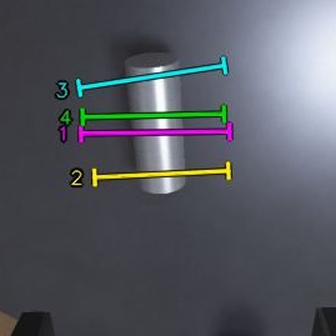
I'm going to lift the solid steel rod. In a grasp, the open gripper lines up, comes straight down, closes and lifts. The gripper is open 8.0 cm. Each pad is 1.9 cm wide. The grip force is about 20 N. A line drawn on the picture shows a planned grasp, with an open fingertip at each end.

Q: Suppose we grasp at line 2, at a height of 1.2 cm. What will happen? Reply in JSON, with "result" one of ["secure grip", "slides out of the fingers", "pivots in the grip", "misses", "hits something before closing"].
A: {"result": "secure grip"}
